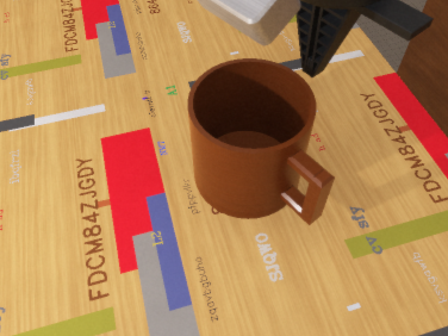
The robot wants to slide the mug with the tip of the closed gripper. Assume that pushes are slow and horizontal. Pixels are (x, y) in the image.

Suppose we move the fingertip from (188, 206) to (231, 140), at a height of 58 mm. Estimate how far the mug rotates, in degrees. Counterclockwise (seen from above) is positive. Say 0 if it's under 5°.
-17
